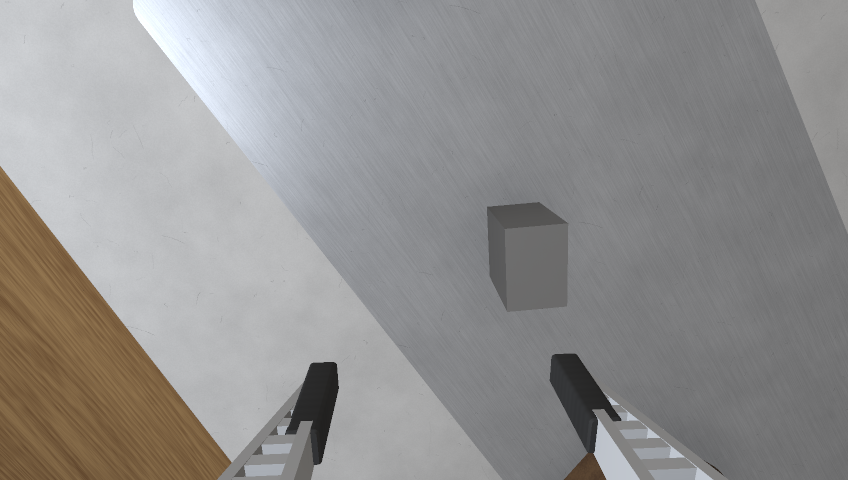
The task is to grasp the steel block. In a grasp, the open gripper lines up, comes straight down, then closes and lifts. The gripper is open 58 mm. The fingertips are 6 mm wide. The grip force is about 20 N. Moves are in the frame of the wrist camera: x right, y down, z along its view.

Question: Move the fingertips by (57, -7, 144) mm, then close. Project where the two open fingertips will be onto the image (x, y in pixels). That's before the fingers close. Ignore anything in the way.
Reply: (480, 289) and (577, 286)

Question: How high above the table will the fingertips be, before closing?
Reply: 31 mm

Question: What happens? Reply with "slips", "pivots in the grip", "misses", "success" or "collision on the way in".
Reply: success
